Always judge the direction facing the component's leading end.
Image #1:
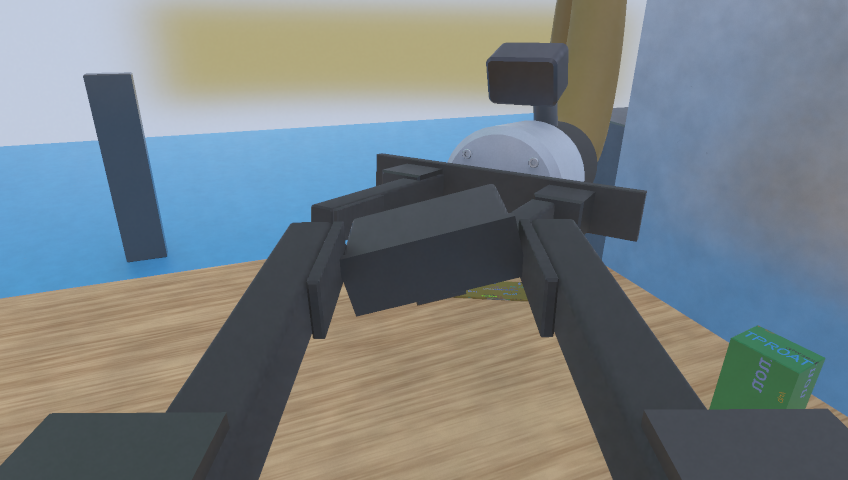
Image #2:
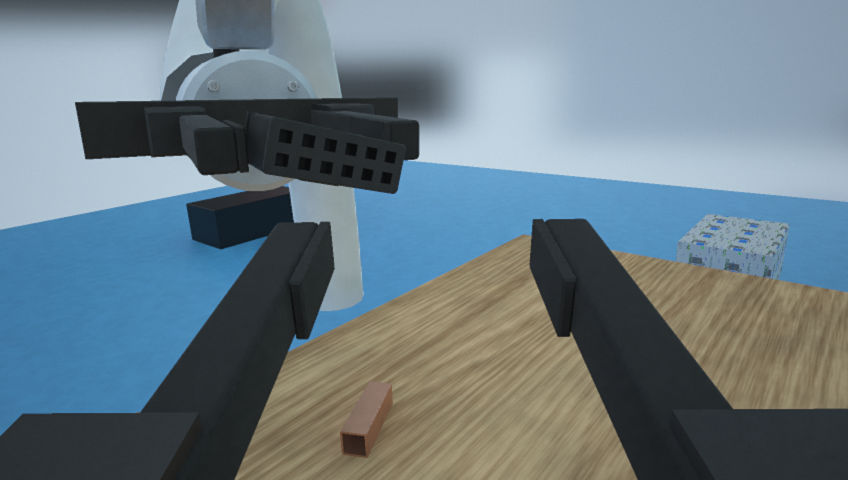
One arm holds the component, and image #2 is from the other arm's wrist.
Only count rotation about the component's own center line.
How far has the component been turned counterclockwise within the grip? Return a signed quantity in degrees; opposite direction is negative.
-14
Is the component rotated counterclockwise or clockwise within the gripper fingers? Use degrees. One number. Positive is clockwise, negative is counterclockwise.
14
